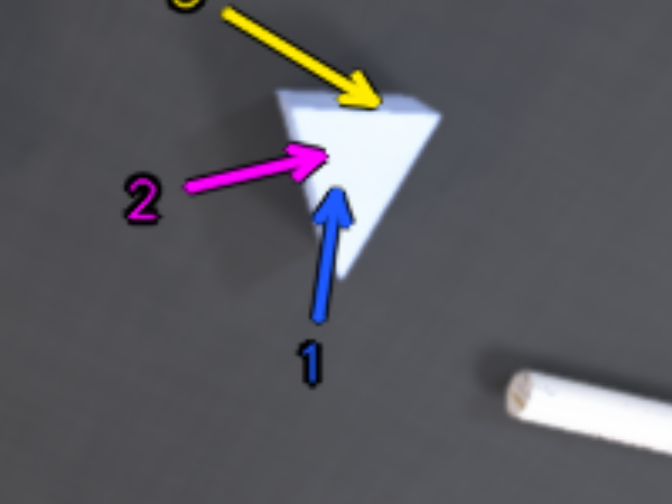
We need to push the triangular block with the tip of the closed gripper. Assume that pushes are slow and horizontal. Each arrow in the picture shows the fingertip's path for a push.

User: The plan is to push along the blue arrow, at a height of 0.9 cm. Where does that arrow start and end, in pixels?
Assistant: From [318, 317] to [336, 194]

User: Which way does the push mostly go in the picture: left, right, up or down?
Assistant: up

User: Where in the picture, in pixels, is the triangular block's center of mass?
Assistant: [346, 158]

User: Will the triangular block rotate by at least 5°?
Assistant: No.
